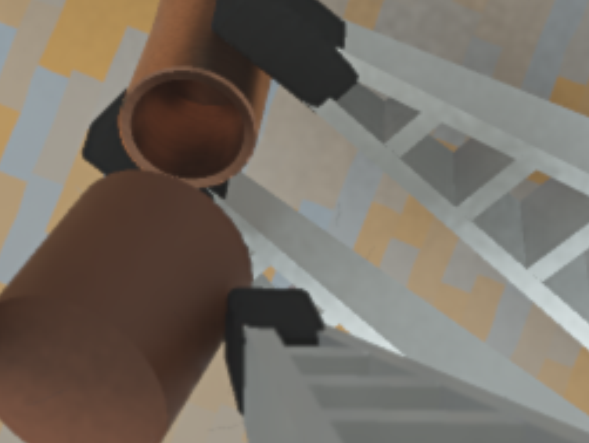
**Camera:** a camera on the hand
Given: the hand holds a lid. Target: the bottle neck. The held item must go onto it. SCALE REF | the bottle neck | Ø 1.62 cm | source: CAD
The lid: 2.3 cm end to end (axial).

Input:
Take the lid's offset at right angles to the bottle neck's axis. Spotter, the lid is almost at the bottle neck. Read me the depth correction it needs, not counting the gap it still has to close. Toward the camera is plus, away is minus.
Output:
+5 mm
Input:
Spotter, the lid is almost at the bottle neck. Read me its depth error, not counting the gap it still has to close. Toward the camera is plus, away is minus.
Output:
-5 mm
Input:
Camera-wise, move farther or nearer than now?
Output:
Nearer
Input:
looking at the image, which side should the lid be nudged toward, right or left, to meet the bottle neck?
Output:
left
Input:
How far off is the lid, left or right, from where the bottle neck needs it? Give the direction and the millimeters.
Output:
1 mm right
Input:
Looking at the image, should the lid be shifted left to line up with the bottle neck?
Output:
Yes
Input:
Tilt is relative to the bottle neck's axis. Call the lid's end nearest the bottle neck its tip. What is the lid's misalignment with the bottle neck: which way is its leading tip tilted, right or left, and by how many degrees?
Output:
Right, 12 degrees
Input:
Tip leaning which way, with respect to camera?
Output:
Toward the camera.
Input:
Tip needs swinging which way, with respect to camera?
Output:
Away from the camera.
